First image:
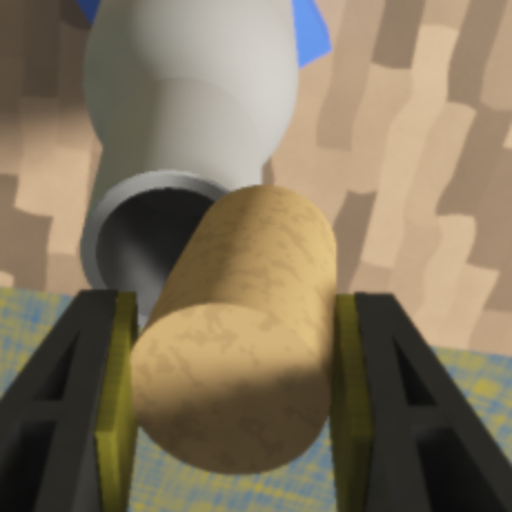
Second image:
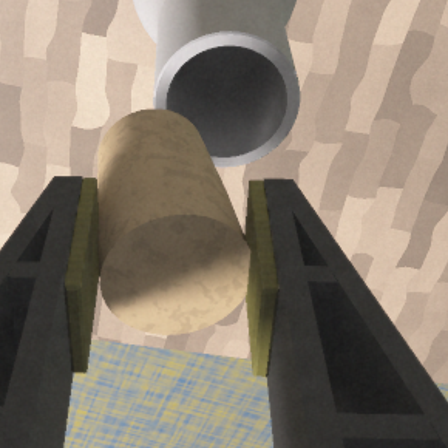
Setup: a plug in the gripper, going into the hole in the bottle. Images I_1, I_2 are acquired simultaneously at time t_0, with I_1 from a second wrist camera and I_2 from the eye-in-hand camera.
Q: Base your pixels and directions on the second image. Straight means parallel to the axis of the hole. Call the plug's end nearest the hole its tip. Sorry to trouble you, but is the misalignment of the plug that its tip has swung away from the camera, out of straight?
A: No
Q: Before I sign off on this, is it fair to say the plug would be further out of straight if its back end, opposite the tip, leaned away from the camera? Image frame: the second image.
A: Yes
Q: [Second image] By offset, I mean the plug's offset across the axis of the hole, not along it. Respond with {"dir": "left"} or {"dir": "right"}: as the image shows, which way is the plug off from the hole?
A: {"dir": "left"}
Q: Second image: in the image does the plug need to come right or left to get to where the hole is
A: right
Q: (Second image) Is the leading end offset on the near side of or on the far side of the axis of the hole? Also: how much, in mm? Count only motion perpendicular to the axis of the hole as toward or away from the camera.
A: far side, 6 mm
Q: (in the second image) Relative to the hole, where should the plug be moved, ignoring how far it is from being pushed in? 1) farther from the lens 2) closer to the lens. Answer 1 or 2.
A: 2
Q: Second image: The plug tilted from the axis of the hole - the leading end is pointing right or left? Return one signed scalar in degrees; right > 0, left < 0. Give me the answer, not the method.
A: -8
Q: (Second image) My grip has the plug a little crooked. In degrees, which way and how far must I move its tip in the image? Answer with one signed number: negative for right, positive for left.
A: -8°
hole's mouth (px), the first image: [171, 257]
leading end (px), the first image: [265, 251]
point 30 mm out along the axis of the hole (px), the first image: [159, 367]
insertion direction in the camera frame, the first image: [0.03, -0.64, 0.76]
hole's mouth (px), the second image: [226, 104]
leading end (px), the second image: [151, 157]
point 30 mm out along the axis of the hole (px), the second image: [233, 184]
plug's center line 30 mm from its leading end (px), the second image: [171, 251]
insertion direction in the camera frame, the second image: [0.03, -0.64, 0.76]
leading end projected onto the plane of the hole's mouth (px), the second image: [152, 133]
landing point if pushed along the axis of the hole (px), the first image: [264, 220]
